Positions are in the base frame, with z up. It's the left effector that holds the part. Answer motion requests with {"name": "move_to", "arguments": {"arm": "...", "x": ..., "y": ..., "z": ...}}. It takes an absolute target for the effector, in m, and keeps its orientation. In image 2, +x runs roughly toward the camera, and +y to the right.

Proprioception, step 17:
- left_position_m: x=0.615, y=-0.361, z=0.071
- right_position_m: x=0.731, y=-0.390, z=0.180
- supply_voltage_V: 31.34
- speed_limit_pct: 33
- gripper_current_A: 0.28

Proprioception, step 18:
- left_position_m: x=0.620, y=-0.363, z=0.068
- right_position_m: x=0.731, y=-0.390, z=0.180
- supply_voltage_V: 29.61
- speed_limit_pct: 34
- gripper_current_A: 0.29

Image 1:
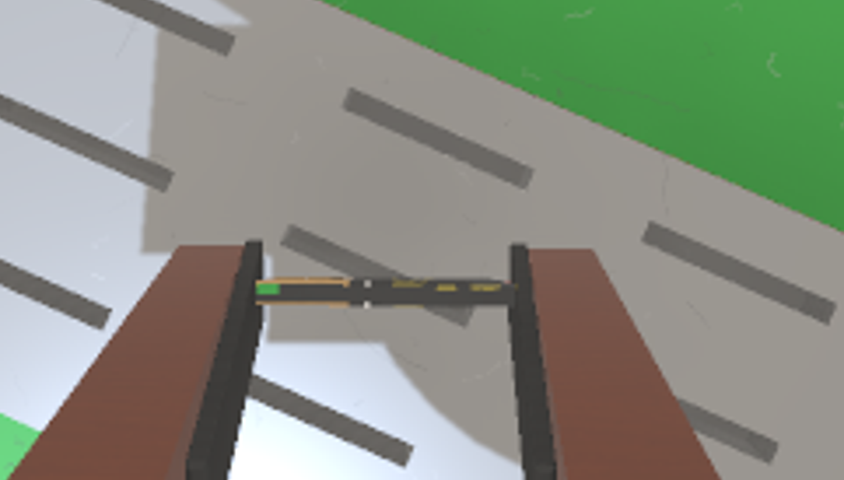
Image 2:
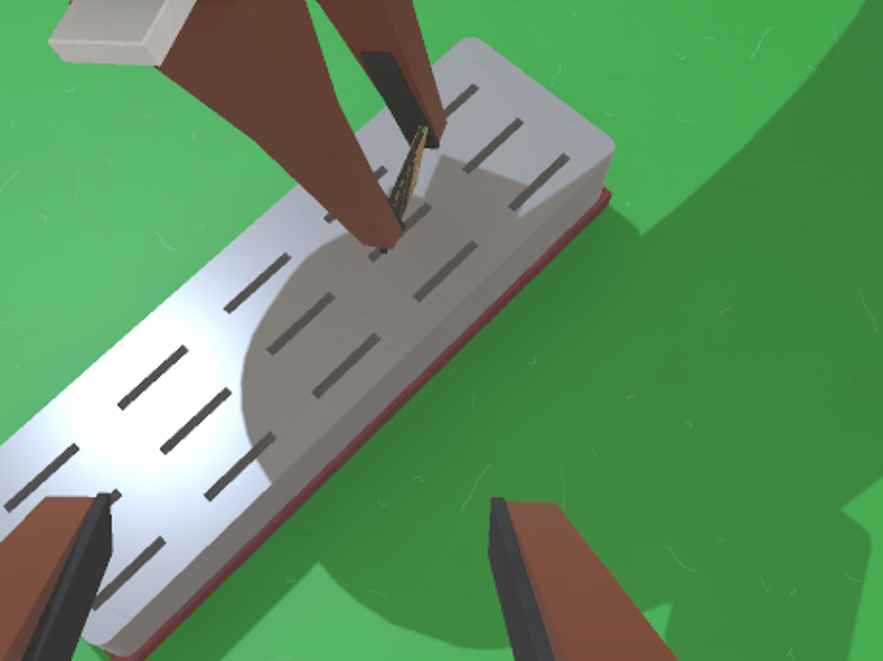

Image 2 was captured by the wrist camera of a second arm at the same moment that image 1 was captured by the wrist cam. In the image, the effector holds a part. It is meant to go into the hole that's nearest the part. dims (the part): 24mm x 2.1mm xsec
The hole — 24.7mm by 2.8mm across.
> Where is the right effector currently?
x=0.731, y=-0.390, z=0.180

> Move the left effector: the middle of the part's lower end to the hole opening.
{"name": "move_to", "arguments": {"arm": "left", "x": 0.619, "y": -0.362, "z": 0.057}}

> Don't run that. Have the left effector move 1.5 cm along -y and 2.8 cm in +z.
{"name": "move_to", "arguments": {"arm": "left", "x": 0.620, "y": -0.378, "z": 0.096}}

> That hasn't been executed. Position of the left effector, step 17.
x=0.615, y=-0.361, z=0.071
